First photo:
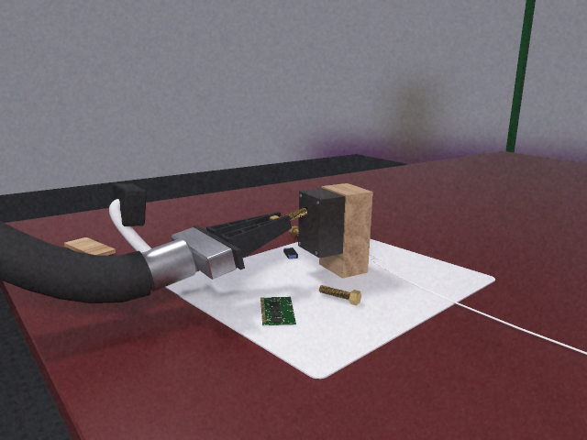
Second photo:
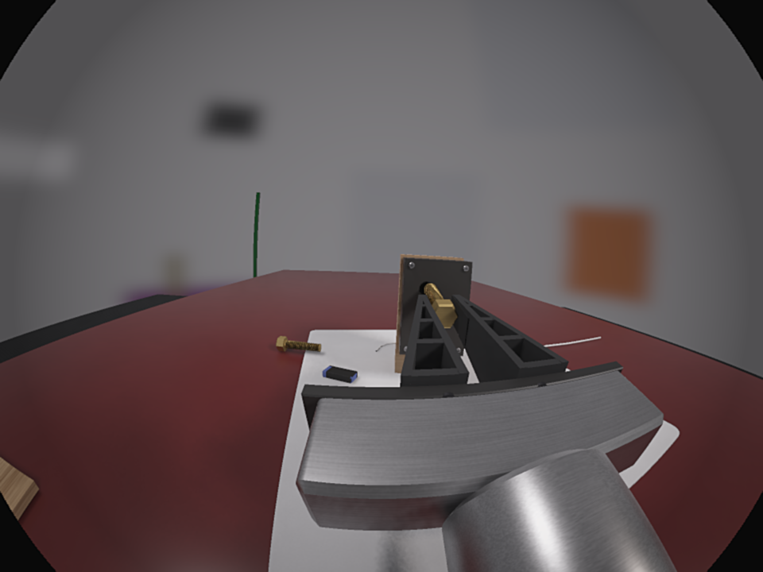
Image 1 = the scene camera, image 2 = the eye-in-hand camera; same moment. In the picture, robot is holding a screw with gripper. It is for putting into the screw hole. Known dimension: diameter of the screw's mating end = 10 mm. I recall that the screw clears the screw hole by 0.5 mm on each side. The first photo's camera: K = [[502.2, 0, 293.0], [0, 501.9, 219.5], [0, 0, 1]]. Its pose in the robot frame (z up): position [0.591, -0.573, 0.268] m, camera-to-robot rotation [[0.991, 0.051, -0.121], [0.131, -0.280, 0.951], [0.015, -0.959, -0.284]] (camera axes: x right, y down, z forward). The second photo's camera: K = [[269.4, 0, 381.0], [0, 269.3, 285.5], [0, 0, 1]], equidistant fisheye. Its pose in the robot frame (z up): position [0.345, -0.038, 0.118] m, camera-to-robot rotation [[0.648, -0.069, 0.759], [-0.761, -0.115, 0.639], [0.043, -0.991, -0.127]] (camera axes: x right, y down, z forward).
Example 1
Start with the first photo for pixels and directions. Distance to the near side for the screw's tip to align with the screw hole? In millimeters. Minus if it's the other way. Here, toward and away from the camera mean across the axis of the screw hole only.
-2.9

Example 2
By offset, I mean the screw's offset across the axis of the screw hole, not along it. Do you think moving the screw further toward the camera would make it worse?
Yes

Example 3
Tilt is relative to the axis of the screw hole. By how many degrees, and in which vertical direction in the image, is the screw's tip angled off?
11° up

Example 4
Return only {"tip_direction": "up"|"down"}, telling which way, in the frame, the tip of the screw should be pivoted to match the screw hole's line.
{"tip_direction": "down"}
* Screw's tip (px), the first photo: (305, 211)
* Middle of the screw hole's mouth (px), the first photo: (305, 210)
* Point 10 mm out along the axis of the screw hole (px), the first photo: (299, 211)
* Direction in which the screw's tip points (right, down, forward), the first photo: [0.83, -0.32, 0.47]
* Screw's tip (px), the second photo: (430, 289)
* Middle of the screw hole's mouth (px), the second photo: (426, 289)
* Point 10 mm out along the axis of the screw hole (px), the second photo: (427, 291)
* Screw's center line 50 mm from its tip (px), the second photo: (444, 315)
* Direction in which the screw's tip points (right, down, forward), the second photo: [0.00, -0.30, 0.95]
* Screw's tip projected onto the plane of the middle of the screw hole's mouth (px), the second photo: (429, 288)
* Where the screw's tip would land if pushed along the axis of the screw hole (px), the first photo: (306, 211)

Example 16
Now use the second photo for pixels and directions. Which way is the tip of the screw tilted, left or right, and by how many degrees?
Left, 3 degrees
